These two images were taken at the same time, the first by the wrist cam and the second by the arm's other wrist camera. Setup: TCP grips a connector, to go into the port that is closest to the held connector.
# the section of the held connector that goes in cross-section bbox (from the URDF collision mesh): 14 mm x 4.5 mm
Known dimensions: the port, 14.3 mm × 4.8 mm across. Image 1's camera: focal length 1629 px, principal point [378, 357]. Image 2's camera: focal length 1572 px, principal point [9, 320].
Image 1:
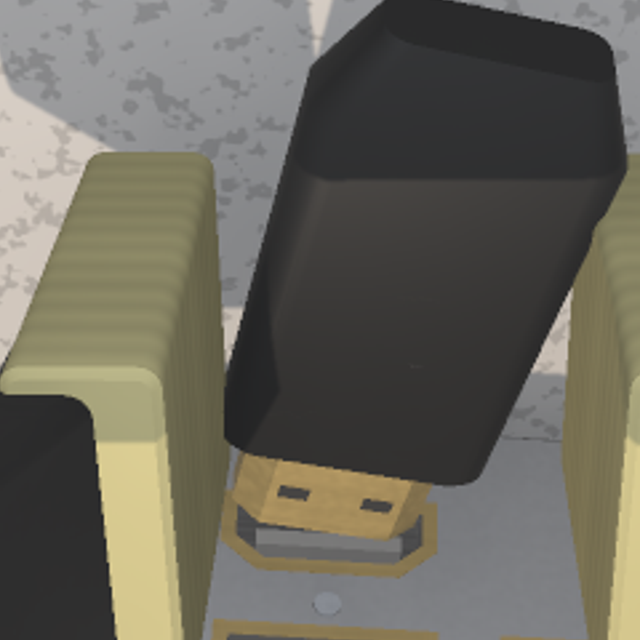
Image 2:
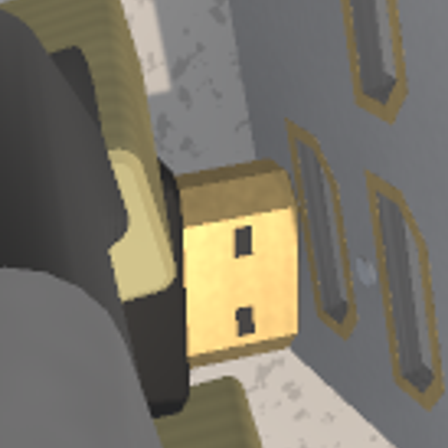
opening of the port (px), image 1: [329, 534]
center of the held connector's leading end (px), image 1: [323, 509]
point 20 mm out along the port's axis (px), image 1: [351, 366]
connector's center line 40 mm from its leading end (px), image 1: [476, 102]
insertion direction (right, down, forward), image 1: [-0.10, 0.65, 0.76]
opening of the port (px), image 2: [324, 237]
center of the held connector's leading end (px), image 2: [287, 258]
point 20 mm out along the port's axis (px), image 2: [67, 331]
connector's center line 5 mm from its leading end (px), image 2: [222, 271]
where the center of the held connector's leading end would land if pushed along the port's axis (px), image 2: [324, 245]
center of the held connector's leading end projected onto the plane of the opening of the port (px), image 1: [320, 531]

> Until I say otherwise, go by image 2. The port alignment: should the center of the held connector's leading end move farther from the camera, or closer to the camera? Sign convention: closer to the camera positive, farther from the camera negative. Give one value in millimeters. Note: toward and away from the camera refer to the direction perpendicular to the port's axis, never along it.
0.5

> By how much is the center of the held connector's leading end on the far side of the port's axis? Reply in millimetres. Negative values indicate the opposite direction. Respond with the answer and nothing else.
0.5

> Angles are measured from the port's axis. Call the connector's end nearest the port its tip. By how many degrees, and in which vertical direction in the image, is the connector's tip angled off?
8° down

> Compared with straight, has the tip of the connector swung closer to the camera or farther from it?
farther

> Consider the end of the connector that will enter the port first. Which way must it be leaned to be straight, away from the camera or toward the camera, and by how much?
Toward the camera, 3°

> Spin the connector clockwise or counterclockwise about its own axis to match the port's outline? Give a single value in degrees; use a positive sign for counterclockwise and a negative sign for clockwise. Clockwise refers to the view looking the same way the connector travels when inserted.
0

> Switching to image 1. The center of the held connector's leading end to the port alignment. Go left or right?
right

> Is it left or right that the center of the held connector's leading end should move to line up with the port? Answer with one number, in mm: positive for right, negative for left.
0.7
